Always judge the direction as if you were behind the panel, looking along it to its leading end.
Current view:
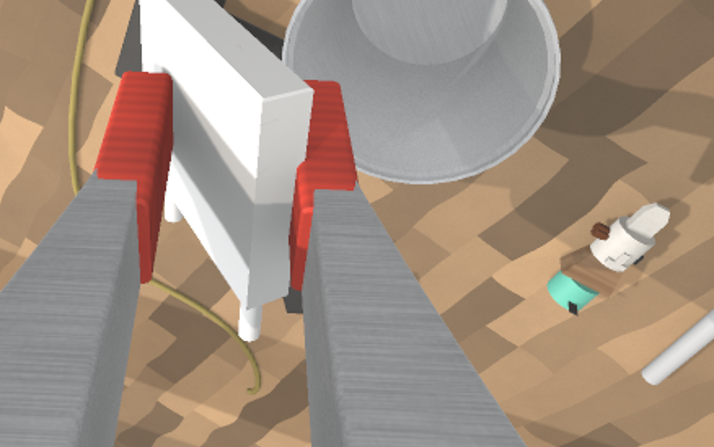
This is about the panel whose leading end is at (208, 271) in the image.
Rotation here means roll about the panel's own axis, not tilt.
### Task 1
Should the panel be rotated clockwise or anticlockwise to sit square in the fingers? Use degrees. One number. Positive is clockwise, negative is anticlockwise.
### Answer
28
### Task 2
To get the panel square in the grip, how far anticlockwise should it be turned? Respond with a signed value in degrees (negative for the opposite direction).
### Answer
-28
